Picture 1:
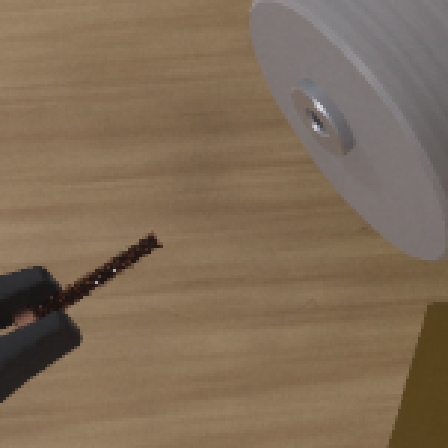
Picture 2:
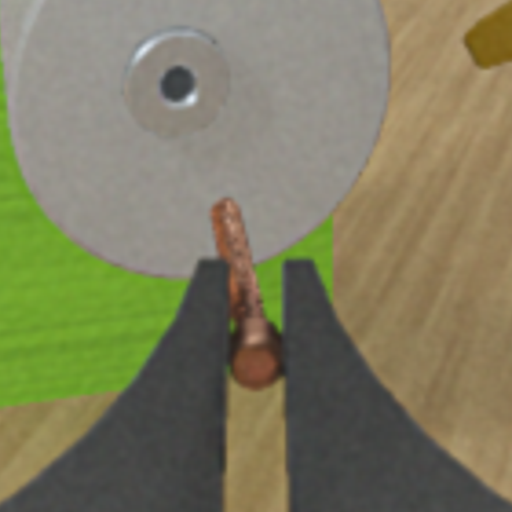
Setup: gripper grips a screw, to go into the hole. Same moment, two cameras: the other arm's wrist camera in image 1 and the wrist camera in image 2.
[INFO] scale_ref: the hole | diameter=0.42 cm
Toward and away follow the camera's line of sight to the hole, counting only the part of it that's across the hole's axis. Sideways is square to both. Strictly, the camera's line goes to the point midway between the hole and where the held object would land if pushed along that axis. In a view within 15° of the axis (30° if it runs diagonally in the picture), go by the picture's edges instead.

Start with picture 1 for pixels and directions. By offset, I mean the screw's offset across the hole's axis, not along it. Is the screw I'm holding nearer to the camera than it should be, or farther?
It's farther than it should be.
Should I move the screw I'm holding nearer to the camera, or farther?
I should move it nearer.
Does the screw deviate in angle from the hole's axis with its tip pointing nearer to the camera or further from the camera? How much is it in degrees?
5° nearer
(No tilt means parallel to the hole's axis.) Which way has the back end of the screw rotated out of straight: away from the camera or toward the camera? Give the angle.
Away from the camera, 5°
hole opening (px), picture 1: (315, 123)
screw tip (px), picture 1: (158, 238)
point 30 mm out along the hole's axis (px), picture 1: (150, 244)
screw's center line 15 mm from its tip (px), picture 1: (67, 297)
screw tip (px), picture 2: (224, 211)
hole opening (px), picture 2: (178, 86)
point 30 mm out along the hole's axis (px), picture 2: (232, 209)
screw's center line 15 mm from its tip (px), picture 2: (246, 306)
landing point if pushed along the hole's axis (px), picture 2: (175, 93)
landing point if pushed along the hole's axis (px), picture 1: (314, 123)
